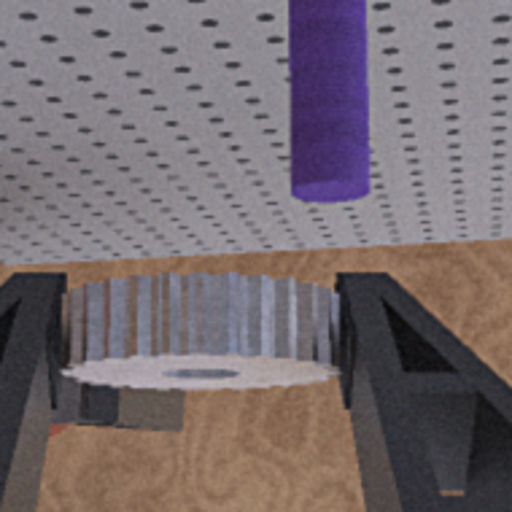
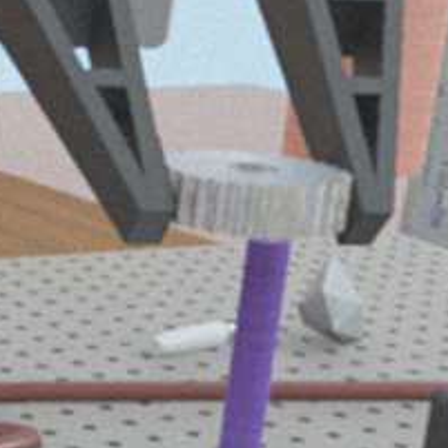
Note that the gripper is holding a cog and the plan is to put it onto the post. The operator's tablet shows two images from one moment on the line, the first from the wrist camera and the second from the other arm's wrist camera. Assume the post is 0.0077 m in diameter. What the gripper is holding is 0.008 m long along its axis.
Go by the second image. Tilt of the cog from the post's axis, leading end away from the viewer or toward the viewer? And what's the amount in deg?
0°
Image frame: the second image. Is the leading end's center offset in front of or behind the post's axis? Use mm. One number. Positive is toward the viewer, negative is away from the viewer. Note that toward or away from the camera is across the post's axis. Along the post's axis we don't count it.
20.3
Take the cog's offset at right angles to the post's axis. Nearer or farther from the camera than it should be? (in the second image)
nearer
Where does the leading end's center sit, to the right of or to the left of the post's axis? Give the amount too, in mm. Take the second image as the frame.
left, 4.3 mm
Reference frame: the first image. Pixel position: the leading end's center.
(200, 301)
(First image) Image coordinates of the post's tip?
(330, 192)
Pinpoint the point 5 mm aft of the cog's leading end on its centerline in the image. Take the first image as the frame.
(200, 346)
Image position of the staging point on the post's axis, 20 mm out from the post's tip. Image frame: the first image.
(334, 400)
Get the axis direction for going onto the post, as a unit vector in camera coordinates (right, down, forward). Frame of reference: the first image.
[0.00, -0.99, 0.16]
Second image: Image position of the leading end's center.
(246, 217)
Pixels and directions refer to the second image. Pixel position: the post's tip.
(269, 238)
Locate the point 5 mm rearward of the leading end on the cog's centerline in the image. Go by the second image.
(250, 186)
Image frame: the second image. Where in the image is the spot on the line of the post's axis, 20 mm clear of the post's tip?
(286, 121)
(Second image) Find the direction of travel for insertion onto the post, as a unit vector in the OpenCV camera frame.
[-0.05, 0.92, 0.38]
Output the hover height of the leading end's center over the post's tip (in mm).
7.4 mm
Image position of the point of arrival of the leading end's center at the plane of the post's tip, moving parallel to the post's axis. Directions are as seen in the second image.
(239, 263)
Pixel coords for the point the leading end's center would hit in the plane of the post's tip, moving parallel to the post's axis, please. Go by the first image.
(200, 234)
